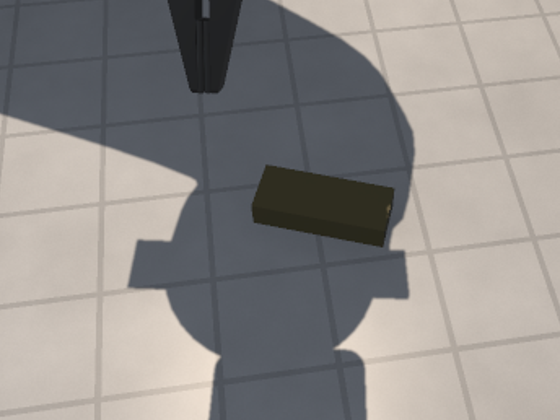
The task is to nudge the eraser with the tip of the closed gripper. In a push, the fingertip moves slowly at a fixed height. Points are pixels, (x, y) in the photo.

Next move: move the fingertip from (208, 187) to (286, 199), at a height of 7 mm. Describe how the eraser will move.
It slides along with almost no turn.
